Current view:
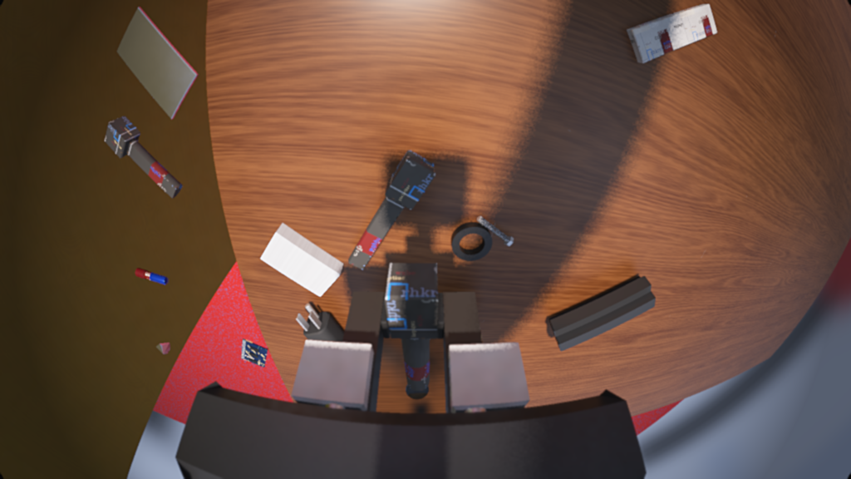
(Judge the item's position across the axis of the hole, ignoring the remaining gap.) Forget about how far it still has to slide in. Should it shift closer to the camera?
No
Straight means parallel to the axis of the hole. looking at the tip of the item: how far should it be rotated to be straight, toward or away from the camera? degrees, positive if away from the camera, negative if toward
-5°
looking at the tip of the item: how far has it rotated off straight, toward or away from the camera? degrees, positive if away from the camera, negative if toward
+5°
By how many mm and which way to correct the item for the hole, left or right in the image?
1.1 mm left
